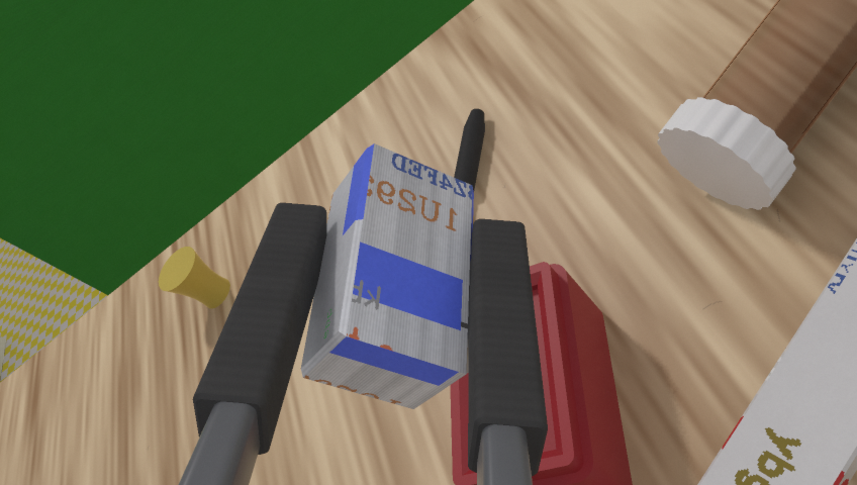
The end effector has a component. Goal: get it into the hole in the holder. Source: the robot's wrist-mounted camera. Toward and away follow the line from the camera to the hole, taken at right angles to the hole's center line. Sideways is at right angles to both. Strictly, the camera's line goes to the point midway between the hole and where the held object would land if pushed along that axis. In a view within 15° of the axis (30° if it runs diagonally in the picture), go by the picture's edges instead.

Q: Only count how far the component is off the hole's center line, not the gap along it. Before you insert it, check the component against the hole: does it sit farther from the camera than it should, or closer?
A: Closer
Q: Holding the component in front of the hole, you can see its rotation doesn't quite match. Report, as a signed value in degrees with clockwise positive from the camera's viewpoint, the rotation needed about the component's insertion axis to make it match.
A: -3 degrees
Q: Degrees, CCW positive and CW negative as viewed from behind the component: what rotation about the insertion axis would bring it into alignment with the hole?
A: 3°
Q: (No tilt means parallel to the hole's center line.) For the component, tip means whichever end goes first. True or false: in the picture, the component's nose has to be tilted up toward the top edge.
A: False
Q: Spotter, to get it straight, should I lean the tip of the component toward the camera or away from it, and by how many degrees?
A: Away from the camera, 22°
